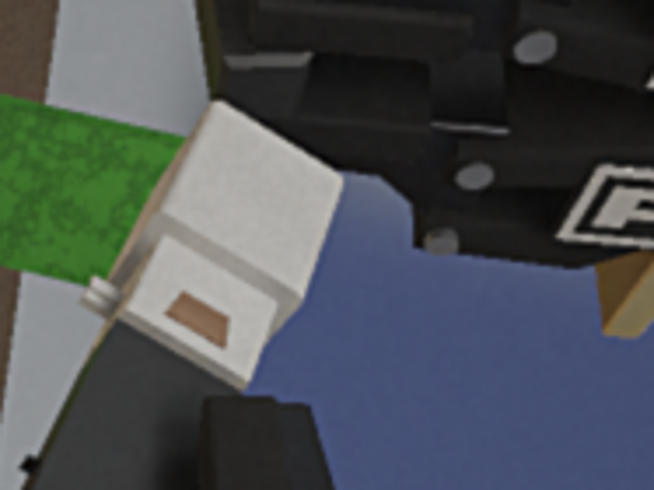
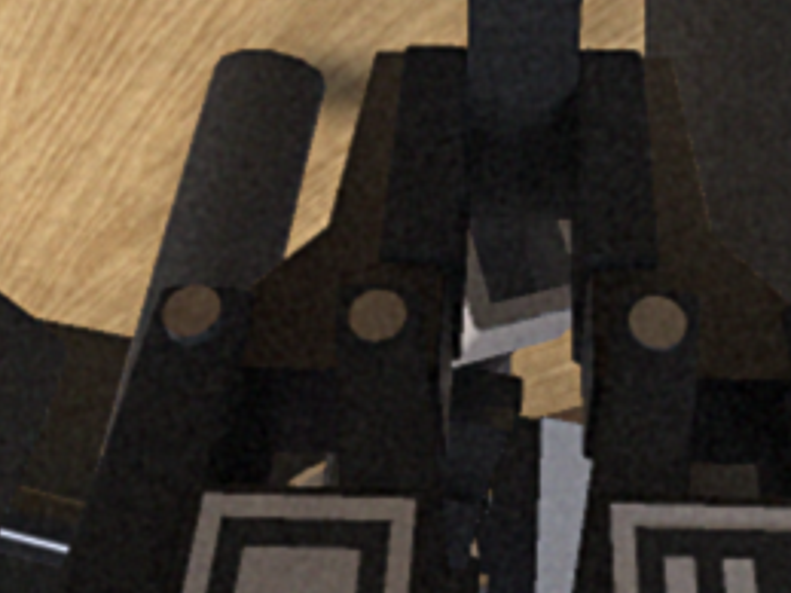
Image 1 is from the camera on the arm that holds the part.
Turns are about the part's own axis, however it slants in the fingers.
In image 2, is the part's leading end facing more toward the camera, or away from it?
toward
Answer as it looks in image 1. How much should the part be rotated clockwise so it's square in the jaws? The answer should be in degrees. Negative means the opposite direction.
-23
